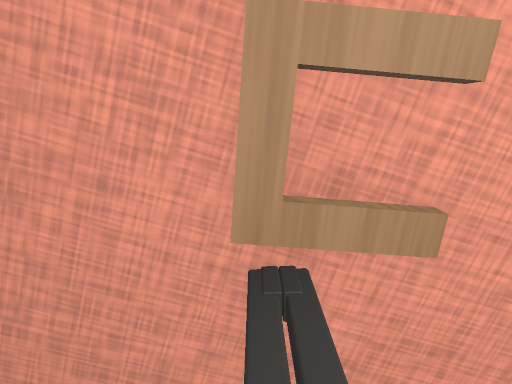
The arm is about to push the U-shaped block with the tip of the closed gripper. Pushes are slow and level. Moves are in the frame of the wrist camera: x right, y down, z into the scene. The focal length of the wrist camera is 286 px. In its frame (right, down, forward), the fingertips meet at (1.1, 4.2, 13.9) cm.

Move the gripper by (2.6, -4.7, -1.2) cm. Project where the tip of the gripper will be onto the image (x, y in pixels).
(340, 181)

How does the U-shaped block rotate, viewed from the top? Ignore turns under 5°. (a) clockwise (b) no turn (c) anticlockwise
c

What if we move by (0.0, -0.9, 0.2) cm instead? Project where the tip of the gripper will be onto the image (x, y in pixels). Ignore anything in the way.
(277, 260)
